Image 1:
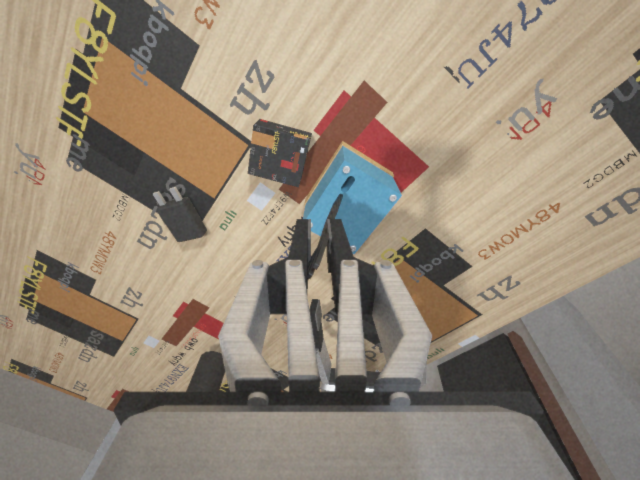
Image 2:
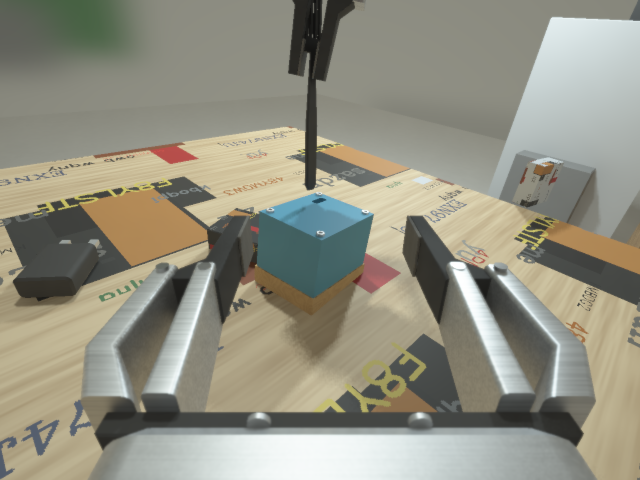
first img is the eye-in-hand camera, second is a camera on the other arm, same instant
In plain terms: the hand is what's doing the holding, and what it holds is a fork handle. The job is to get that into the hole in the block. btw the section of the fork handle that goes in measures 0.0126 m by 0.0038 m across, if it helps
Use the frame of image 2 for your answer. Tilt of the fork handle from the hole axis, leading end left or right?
Right
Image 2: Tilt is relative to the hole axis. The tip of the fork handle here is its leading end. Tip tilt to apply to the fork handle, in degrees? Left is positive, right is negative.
+6°
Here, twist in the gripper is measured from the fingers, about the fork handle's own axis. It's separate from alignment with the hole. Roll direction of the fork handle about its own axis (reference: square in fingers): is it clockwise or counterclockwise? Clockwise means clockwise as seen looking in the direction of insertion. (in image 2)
Clockwise
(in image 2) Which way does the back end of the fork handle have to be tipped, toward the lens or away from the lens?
Toward the lens
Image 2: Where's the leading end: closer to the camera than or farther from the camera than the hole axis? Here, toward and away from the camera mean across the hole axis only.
Closer
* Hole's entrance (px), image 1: [347, 184]
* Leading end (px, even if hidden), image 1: [338, 199]
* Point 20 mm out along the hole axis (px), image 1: [348, 193]
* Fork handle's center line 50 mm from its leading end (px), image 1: [331, 217]
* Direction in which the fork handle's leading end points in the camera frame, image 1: [0.18, -0.37, 0.91]
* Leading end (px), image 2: [310, 189]
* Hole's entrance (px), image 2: [319, 200]
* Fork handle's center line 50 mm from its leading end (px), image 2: [311, 124]
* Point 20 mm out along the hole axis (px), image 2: [322, 177]
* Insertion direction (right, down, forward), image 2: [-0.13, 0.88, 0.46]
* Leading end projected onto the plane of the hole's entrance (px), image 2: [308, 202]
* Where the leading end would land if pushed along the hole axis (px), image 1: [338, 193]
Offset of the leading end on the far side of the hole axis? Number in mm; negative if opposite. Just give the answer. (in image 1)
+7.7
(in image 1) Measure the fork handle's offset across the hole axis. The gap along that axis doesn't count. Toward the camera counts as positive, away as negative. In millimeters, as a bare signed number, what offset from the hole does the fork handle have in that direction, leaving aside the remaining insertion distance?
-7.7
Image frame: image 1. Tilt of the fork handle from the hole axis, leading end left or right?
Right
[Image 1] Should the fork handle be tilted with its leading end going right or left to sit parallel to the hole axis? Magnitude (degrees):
Left, 6°
